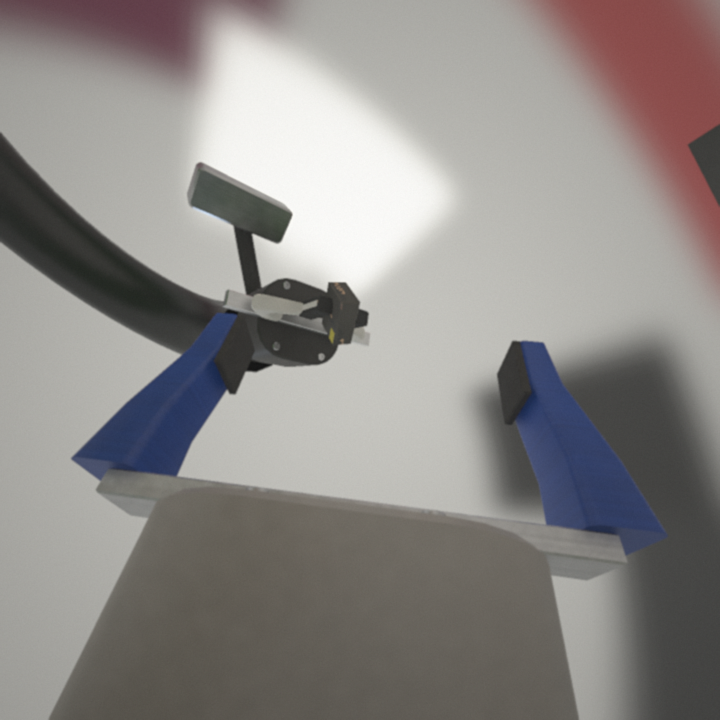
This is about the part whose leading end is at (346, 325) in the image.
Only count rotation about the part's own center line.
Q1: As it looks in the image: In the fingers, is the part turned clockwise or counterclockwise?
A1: Counterclockwise
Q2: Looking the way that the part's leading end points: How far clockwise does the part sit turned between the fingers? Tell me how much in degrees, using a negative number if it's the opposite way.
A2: 20
